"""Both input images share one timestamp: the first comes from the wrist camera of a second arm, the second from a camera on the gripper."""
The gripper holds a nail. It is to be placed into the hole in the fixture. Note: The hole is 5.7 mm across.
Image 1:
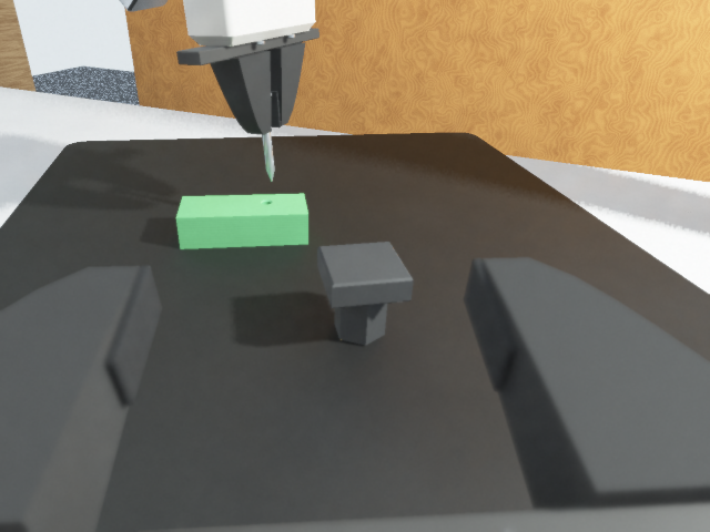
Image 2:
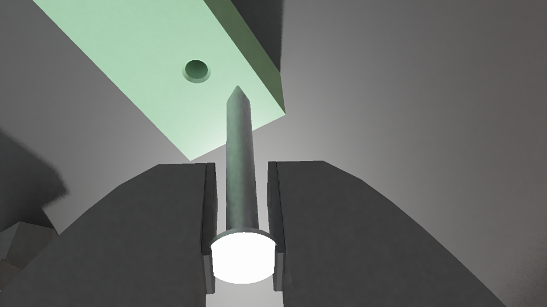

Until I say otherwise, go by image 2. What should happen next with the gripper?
Tilt the nail's rear end 5.4° away from the camera, pivoting on its tip. Move the nail 10.1 mm left and 2.6 mm away from the camera. Then push it straight in.
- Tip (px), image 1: (271, 181)
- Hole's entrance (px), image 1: (266, 202)
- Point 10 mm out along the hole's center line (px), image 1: (265, 186)
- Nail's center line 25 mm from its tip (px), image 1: (267, 141)
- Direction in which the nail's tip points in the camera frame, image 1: [0.04, 0.89, 0.45]
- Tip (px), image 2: (237, 86)
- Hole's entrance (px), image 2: (196, 71)
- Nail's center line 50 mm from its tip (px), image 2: (243, 244)
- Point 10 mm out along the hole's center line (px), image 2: (194, 94)
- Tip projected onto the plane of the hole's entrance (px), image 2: (237, 64)
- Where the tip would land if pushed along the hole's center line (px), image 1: (272, 195)
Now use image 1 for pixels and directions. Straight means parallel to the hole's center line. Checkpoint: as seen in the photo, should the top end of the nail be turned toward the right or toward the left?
right
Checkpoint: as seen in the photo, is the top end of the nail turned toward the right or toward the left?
left
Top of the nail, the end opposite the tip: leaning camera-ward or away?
Away
